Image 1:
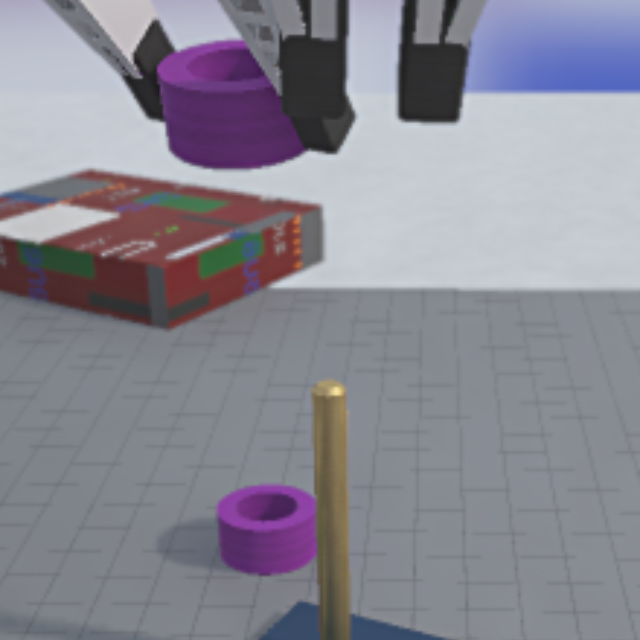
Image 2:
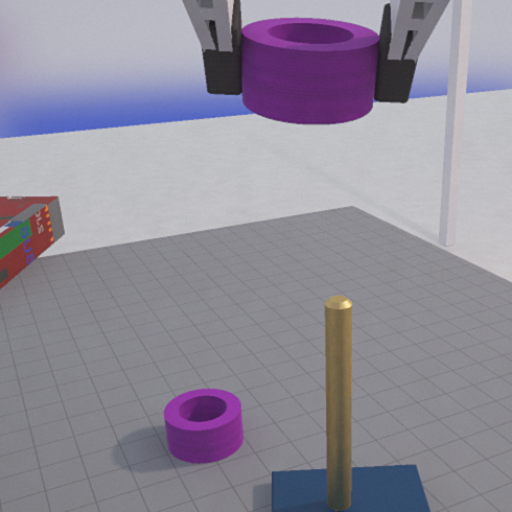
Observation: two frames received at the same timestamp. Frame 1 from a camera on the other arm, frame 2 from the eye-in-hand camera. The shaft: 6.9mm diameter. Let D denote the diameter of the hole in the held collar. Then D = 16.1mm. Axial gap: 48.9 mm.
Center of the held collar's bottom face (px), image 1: (242, 140)
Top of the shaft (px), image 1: (328, 384)
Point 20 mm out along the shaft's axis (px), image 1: (326, 285)
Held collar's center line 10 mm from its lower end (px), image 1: (237, 82)
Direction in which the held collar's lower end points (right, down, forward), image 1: [0.03, 0.78, 0.62]
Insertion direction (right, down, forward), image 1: [0.00, 0.88, 0.47]
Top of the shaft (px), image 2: (338, 298)
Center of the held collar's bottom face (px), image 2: (307, 102)
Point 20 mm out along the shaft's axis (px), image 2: (338, 220)
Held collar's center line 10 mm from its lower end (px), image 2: (310, 50)
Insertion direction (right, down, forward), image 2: [0.02, 0.91, 0.42]
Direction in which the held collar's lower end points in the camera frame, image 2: [-0.05, 0.82, 0.57]
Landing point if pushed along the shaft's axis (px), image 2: (312, 327)
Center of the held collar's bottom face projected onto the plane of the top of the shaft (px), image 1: (257, 405)

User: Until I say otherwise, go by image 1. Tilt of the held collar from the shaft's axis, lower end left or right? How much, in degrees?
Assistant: 2° right

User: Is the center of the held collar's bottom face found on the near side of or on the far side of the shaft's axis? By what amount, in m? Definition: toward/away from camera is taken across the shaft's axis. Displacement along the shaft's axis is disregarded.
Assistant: 0.0095 m to the near side

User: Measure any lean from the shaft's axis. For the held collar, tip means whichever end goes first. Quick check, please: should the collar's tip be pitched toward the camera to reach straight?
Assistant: Yes

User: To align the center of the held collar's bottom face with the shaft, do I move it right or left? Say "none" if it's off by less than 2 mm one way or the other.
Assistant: Right

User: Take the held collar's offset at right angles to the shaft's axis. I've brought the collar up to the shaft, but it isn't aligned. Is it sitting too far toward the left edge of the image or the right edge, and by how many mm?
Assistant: The left edge, 13.9 mm

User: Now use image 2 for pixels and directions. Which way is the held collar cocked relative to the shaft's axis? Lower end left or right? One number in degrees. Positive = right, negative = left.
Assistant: -4
